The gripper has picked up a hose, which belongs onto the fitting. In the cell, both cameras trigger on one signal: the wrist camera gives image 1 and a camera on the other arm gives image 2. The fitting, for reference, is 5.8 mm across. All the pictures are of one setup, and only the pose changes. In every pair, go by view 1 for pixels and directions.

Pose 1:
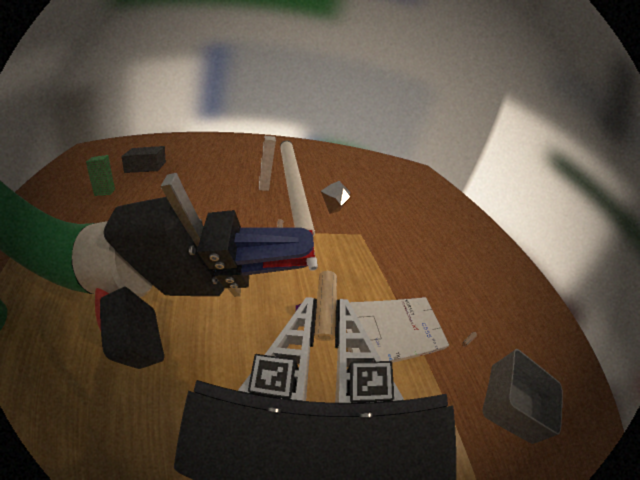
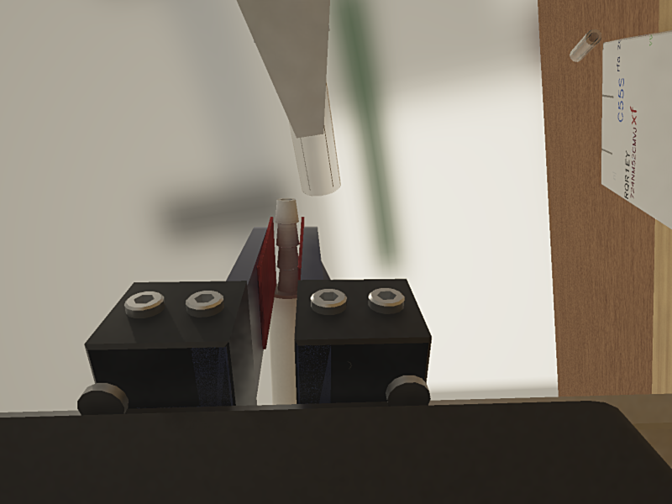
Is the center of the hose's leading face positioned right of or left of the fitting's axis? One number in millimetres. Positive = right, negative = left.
7

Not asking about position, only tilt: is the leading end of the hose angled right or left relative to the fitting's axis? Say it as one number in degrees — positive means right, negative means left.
15

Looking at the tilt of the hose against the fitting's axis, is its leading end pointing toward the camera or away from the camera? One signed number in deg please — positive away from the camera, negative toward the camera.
11

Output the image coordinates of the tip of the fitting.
(313, 268)

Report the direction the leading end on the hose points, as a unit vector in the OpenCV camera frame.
[0.06, -0.70, 0.71]

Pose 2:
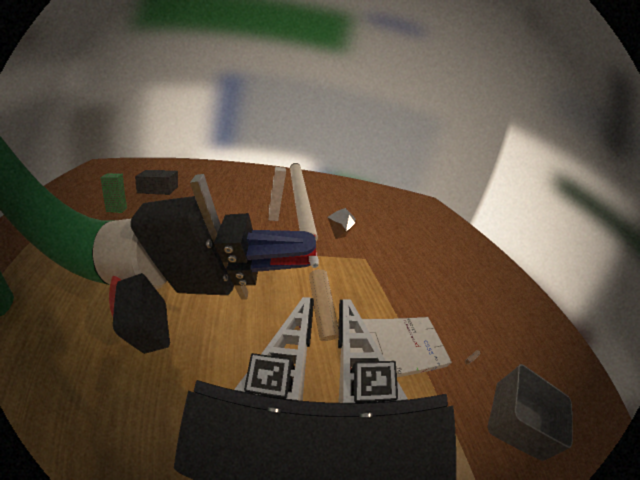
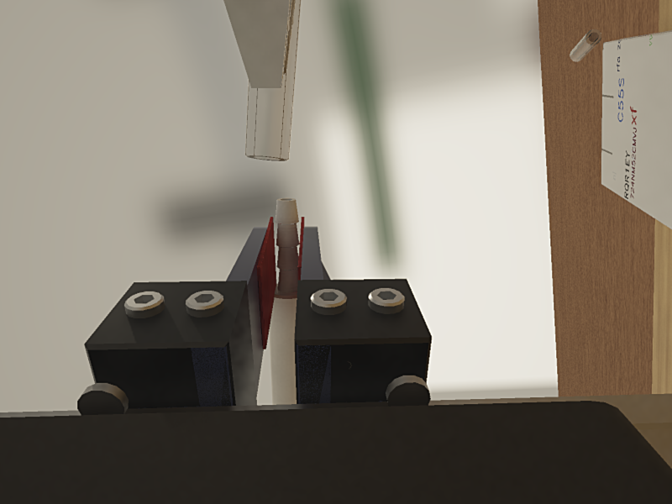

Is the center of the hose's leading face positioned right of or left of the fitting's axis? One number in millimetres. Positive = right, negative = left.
1

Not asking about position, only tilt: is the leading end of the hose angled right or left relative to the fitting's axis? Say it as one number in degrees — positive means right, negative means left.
1

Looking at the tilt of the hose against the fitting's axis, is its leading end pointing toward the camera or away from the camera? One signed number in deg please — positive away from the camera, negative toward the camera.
-6

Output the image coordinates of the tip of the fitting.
(314, 265)

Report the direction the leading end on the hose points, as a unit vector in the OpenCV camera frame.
[-0.16, -0.76, 0.62]
